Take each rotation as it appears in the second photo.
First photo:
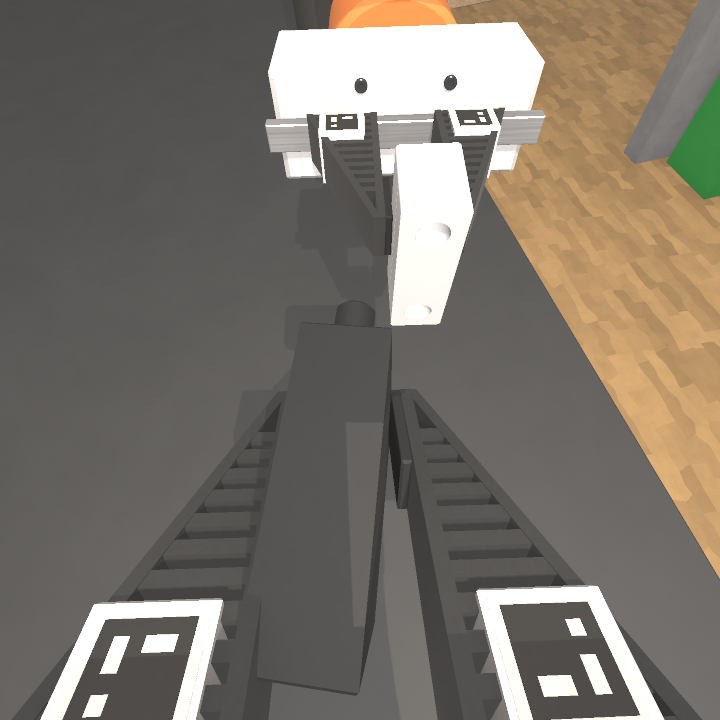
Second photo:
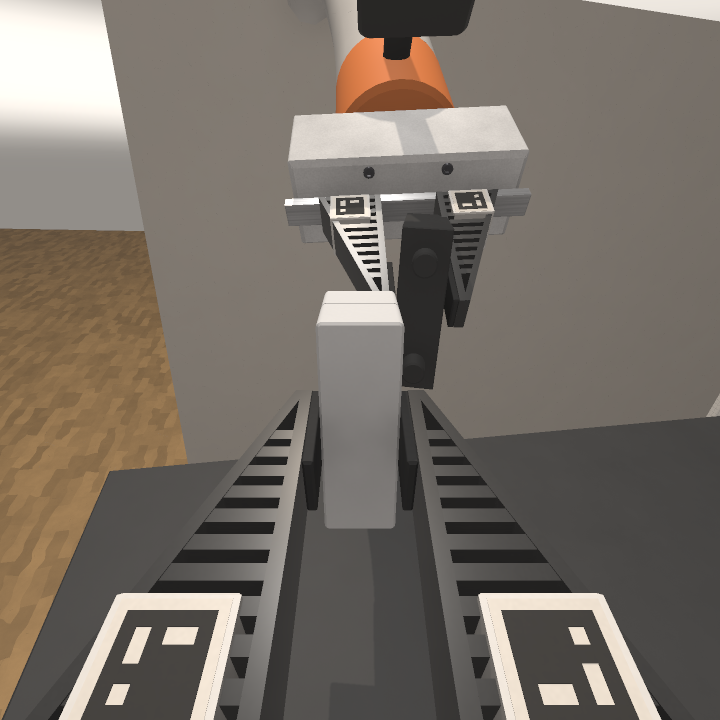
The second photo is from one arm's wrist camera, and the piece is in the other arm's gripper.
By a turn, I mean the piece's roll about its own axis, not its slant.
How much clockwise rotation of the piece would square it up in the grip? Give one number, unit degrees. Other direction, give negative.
-5
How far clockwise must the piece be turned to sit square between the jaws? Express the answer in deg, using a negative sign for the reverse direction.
-5
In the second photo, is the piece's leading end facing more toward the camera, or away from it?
Toward
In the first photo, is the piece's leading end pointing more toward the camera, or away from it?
Away
